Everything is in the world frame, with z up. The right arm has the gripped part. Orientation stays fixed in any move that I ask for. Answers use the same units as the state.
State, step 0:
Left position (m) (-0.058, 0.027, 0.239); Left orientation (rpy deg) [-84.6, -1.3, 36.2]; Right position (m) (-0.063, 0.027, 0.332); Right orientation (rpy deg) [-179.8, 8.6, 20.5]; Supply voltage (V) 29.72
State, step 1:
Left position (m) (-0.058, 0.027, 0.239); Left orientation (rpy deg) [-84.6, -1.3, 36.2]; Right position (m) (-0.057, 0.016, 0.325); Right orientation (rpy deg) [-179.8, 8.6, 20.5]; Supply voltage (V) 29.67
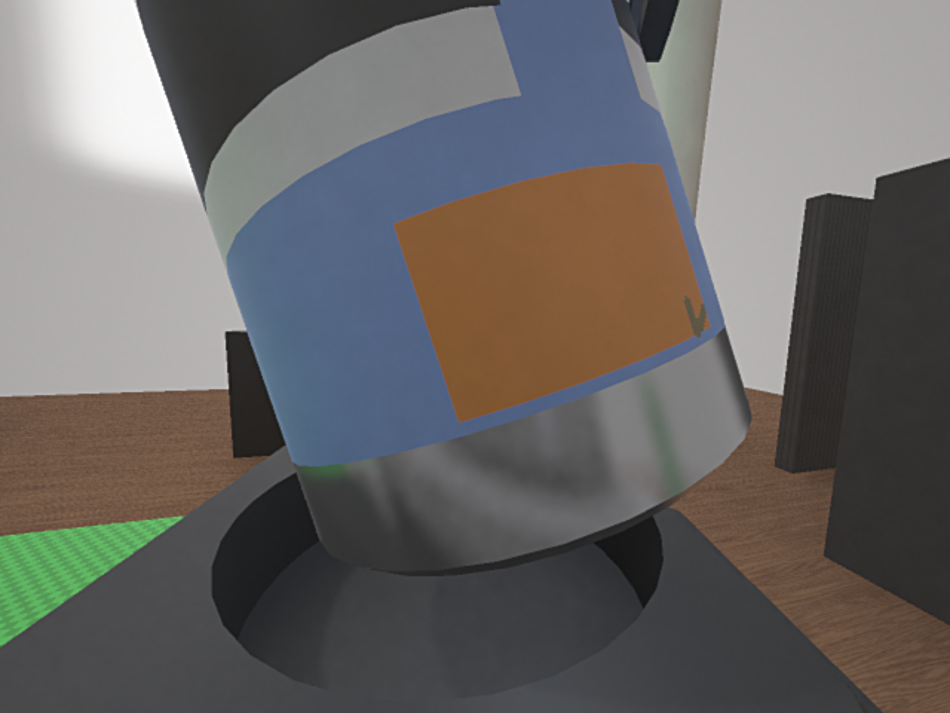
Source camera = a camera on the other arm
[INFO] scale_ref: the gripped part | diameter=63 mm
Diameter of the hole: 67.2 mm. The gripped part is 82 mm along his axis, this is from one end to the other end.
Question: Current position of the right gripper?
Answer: (-0.057, 0.016, 0.325)
